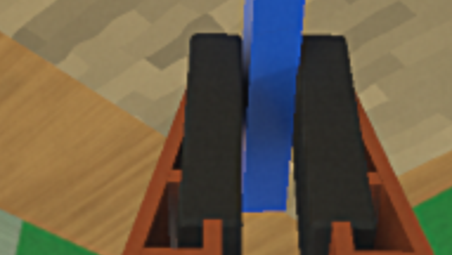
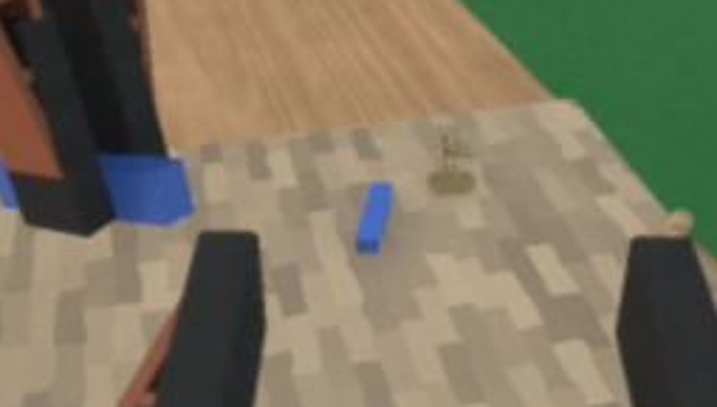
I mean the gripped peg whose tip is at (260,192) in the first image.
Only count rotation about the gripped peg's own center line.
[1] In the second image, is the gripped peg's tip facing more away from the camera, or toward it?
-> toward
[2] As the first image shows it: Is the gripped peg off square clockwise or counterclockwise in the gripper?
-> counterclockwise
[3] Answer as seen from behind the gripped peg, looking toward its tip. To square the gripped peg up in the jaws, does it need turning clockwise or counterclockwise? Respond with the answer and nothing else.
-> clockwise
